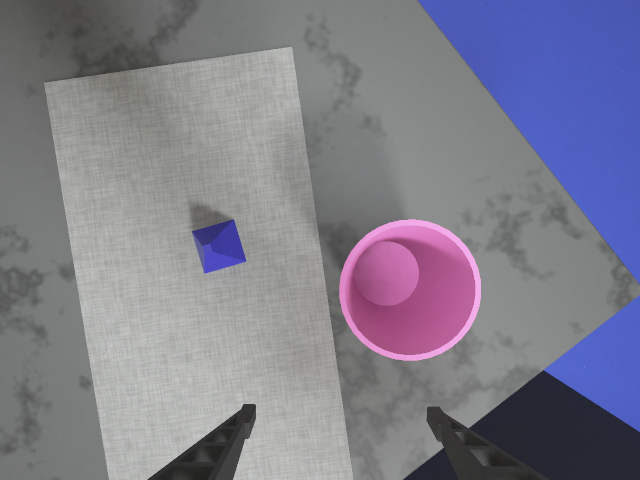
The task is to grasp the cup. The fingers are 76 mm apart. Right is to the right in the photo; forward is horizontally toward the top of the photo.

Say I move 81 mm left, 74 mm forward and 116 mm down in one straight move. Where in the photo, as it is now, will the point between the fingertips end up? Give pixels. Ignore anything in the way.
(225, 238)

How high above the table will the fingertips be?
37 mm

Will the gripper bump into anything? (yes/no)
no
